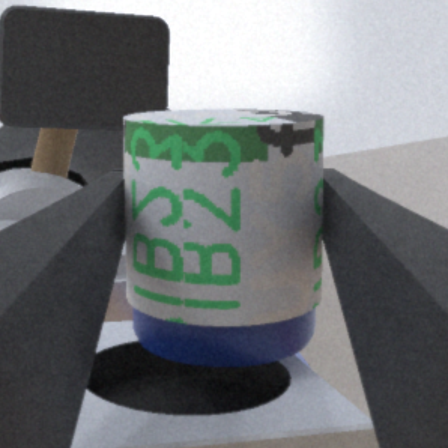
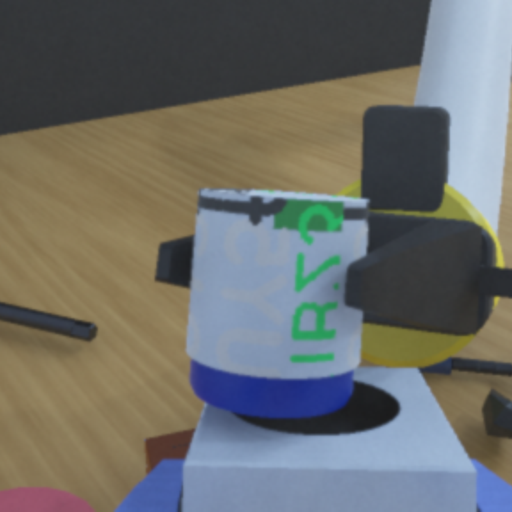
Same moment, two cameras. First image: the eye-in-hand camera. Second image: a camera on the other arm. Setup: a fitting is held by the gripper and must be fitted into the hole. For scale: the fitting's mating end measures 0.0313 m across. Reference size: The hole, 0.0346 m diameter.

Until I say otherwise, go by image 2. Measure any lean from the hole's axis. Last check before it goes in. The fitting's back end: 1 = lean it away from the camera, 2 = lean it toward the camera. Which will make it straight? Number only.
2

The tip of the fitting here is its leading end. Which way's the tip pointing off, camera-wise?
Toward the camera.

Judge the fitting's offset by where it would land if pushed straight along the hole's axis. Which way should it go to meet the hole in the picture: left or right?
Right

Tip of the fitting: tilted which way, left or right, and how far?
2.8° to the left

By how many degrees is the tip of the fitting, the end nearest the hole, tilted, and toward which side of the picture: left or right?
2.8° to the left

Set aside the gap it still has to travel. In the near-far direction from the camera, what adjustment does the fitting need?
Move it farther from the camera.

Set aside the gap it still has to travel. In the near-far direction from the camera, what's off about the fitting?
It's too near the camera.
